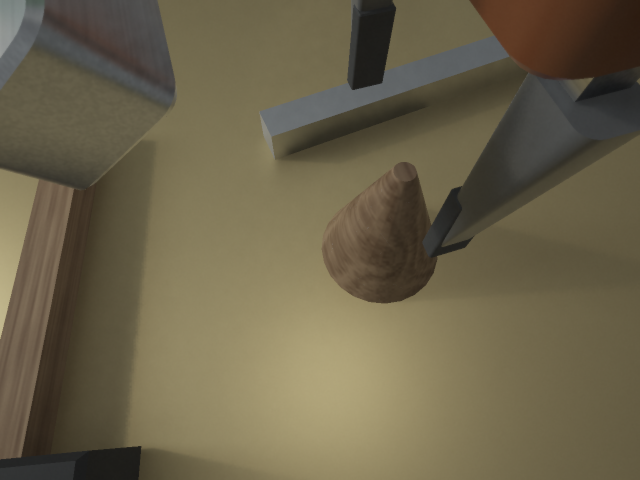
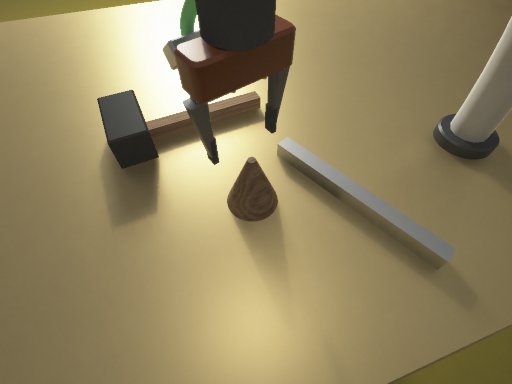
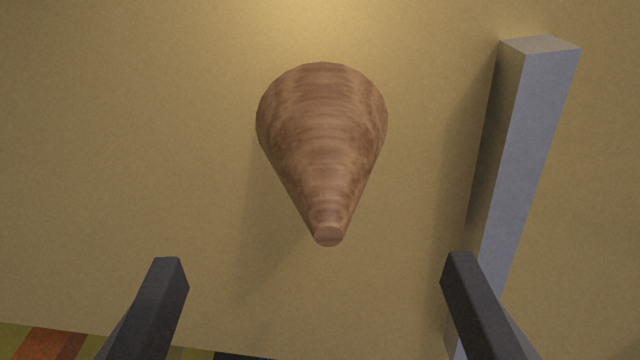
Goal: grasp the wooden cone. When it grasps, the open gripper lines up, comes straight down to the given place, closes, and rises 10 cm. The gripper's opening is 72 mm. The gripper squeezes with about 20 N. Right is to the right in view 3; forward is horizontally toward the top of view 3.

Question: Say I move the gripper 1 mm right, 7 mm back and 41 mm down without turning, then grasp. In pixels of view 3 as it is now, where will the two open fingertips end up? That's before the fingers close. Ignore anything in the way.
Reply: (222, 198) and (408, 195)

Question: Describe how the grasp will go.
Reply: It's held firmly, and lifts cleanly.
